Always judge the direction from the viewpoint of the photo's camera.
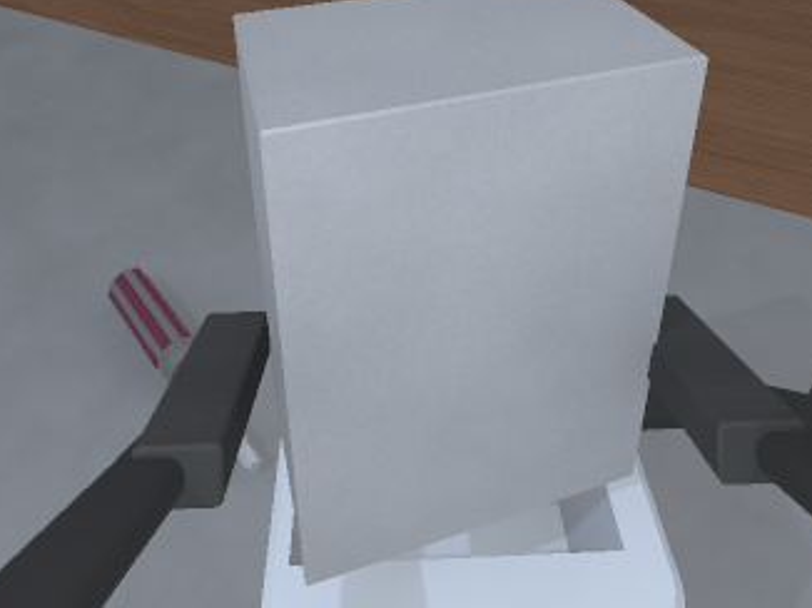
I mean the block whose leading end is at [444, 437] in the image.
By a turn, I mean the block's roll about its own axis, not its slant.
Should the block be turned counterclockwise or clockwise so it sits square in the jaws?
Clockwise
